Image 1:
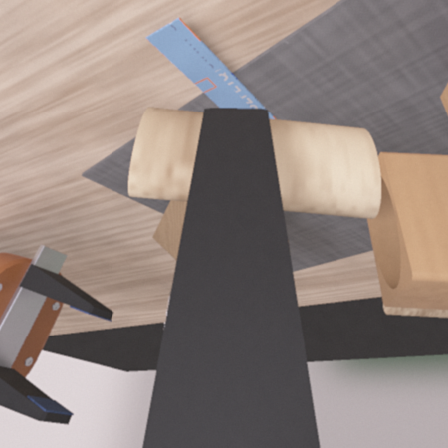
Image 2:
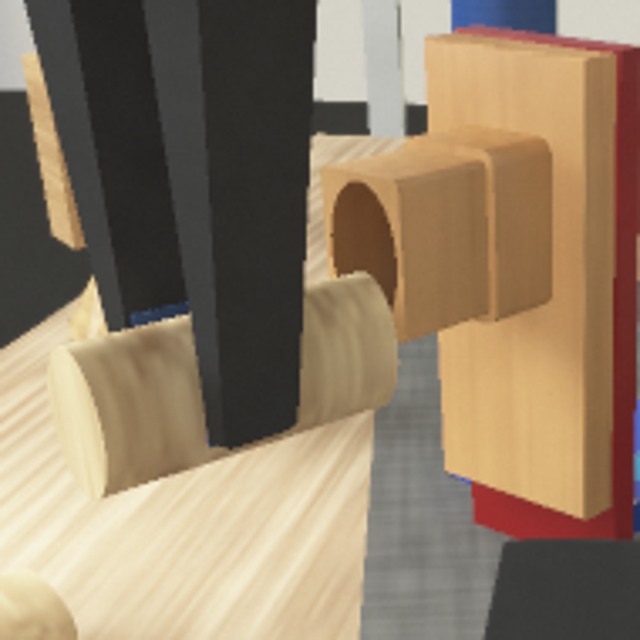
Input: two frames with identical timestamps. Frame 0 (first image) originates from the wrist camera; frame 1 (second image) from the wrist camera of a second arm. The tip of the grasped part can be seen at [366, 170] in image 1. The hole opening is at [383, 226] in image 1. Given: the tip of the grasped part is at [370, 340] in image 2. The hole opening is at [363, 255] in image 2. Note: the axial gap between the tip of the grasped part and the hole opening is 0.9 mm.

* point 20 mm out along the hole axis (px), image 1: [302, 222]
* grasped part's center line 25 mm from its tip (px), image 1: [277, 162]
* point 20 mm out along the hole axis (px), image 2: [283, 278]
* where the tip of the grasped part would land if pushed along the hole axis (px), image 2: [373, 339]
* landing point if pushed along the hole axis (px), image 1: [369, 171]

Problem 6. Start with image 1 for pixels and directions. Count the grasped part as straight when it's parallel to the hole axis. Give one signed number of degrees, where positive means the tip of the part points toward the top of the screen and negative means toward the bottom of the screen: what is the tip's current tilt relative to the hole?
-3

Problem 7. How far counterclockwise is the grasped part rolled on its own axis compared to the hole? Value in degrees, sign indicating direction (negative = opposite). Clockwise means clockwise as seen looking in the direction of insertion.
1

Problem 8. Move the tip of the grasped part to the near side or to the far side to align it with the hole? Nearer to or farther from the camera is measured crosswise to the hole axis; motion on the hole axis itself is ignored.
near side

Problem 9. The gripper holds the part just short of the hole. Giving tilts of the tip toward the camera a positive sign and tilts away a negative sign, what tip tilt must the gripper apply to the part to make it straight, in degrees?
+4°

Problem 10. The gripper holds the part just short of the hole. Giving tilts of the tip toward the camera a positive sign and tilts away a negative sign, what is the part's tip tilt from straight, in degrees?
-4°

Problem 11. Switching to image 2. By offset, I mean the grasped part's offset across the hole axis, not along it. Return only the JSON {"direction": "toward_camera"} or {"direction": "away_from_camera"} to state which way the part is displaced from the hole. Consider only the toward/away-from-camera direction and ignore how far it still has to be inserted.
{"direction": "away_from_camera"}

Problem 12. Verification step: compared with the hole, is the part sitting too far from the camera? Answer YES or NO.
YES
